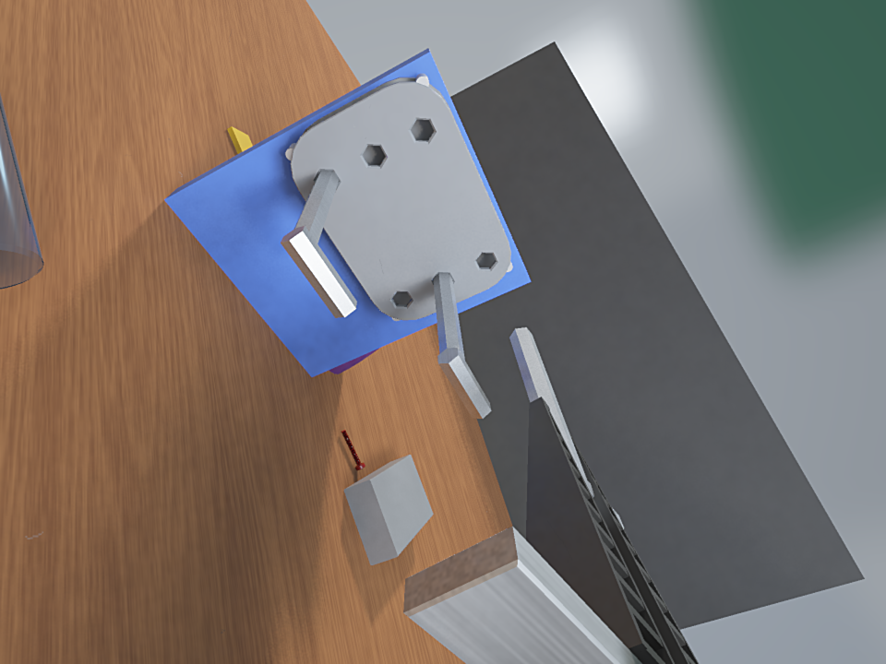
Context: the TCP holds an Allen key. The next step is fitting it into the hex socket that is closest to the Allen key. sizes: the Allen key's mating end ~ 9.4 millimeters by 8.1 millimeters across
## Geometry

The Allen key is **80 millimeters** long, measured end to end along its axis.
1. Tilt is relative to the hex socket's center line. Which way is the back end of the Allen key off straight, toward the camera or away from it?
Away from the camera, by 3°.

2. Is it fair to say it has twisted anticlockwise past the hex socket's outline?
Yes

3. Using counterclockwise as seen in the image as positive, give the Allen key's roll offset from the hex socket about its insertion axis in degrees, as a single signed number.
10

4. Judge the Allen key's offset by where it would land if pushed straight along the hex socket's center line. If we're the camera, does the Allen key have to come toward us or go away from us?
toward us

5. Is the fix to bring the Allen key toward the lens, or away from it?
Toward the lens, 14.6 mm.

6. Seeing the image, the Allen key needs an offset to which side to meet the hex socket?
The left
